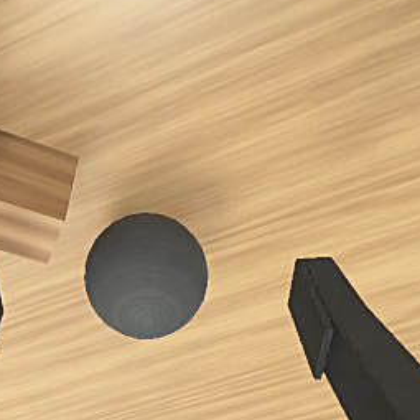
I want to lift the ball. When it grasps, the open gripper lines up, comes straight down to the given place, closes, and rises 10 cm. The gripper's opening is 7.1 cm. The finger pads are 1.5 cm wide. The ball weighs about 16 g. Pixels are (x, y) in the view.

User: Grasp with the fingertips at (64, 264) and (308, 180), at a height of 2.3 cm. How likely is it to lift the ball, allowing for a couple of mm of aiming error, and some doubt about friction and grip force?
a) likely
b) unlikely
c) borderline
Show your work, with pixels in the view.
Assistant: Way in: clear.
The fingers overlap it by 1.2 cm from their tips.
They only catch its edge, so the first finger pushes it aside.
Answer: b
